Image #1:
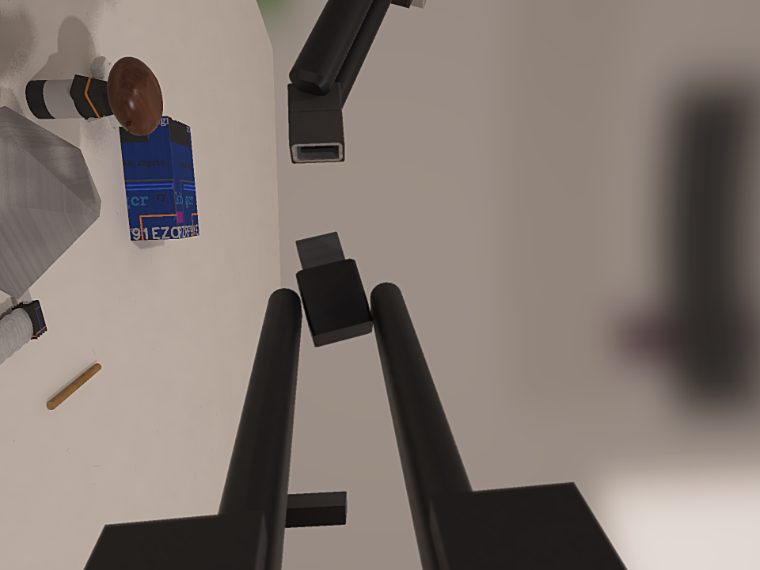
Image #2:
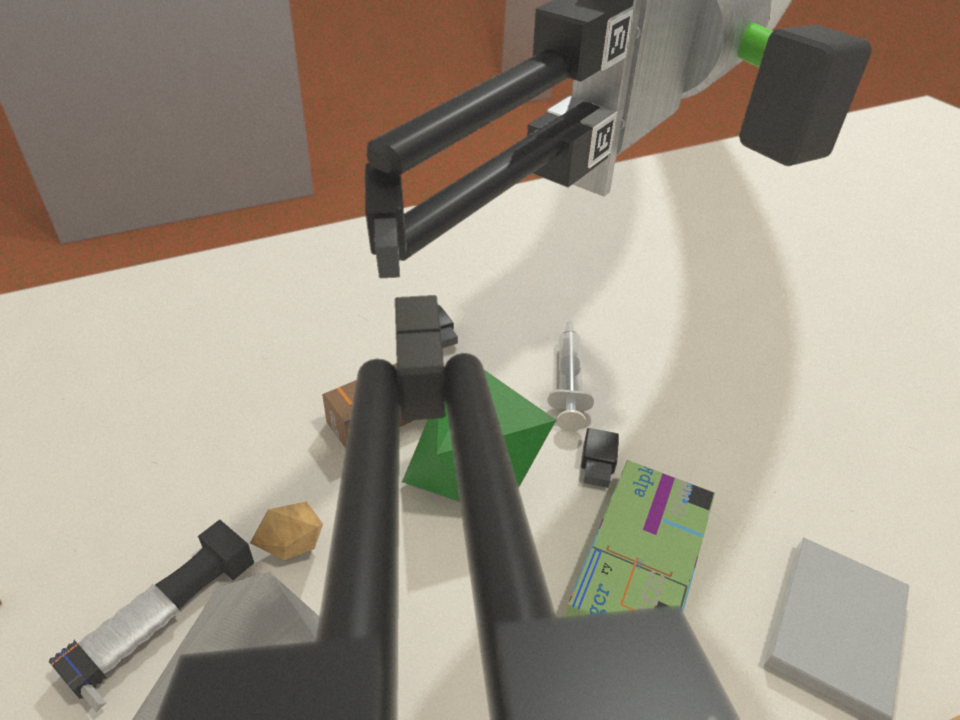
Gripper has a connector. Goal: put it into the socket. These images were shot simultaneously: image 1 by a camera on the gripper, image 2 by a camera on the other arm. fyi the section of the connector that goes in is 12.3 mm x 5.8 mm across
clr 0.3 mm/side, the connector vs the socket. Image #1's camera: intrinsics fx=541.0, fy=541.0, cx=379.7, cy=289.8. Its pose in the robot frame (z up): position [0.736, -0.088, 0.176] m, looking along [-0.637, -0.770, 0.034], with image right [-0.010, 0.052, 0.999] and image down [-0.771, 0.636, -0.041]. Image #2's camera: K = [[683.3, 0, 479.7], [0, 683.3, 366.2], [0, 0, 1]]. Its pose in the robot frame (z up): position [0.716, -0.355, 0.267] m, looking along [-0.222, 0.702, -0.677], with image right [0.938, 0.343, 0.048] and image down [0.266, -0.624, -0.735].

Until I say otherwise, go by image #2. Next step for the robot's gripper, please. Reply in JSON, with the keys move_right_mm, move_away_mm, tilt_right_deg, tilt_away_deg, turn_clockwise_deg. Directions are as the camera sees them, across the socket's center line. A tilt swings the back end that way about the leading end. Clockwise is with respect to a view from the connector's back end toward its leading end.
{"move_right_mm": 6.7, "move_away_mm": -1.9, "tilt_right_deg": 1, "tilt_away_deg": 12, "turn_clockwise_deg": 0}

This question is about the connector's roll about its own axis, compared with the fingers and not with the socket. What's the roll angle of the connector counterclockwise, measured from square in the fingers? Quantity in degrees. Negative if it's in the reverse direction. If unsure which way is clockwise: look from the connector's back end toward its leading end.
0
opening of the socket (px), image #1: (317, 152)
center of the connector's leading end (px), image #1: (316, 240)
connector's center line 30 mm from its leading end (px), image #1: (343, 334)
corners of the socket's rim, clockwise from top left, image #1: (294, 146), (339, 144), (339, 158), (296, 160)
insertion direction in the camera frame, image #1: [-0.09, -0.91, 0.41]
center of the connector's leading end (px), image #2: (388, 263)
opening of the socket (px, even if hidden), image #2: (417, 322)
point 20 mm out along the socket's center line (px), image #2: (414, 271)
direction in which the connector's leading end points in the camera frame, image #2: [0.11, 0.83, -0.55]
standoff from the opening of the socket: 26.4 mm
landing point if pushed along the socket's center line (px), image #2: (389, 329)
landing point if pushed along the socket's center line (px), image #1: (313, 166)
